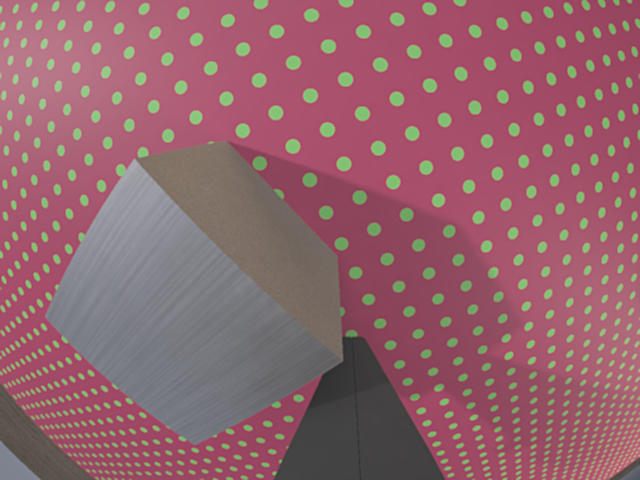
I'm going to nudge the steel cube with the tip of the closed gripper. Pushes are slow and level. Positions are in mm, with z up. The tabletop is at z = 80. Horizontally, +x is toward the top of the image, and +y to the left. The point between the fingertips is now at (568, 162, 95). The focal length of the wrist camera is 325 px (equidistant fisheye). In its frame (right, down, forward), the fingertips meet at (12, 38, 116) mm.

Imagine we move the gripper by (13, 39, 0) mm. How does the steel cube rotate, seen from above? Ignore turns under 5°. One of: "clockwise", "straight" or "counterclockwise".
clockwise
